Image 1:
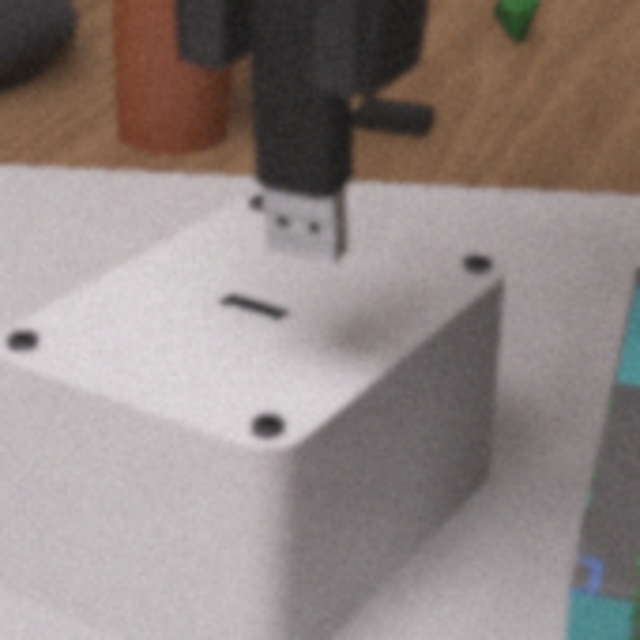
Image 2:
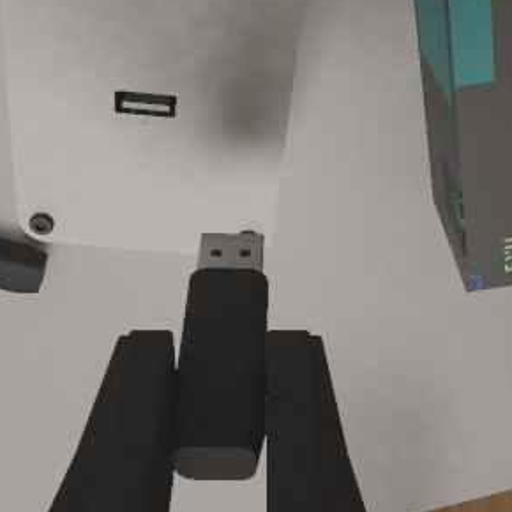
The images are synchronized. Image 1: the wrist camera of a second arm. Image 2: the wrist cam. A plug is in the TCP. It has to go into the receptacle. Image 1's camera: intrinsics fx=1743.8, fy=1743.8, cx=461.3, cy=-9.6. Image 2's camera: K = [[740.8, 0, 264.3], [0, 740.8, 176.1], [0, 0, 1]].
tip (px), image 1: (306, 251)
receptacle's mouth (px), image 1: (253, 307)
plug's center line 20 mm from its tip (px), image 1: (303, 133)
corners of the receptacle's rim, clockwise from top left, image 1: (214, 303), (231, 292), (293, 311), (276, 322)
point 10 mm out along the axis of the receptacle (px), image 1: (255, 253)
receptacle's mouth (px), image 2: (145, 104)
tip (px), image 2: (232, 241)
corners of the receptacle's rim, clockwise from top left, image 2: (114, 90), (176, 96), (175, 118), (114, 112)
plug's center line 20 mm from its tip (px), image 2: (226, 320)
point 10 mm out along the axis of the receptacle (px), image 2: (138, 126)
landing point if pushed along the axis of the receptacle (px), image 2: (236, 181)
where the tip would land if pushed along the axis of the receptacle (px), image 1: (300, 380)

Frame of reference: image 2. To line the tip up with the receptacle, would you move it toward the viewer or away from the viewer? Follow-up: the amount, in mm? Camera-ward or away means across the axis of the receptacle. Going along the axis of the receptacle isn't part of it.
toward, 14.5 mm

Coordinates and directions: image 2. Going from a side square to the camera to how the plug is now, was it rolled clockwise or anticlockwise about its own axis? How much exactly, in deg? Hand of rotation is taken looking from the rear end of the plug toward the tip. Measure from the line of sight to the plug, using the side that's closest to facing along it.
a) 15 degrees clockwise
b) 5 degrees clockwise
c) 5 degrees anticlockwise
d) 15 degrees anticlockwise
c

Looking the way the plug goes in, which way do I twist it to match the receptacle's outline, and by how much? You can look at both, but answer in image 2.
Clockwise, 6°

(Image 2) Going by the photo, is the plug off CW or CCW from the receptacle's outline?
It's off 6° CCW.

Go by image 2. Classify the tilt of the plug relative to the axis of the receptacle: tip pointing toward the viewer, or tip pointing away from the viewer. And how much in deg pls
toward, 6 degrees

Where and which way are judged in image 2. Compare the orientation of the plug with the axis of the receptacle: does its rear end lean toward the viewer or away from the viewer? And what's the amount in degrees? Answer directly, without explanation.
away, 6 degrees

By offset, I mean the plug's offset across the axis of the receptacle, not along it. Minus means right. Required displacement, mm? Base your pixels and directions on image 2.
21.6 mm

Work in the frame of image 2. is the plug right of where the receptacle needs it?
yes

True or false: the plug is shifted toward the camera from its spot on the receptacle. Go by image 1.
True

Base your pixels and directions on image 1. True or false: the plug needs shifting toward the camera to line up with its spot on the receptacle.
False
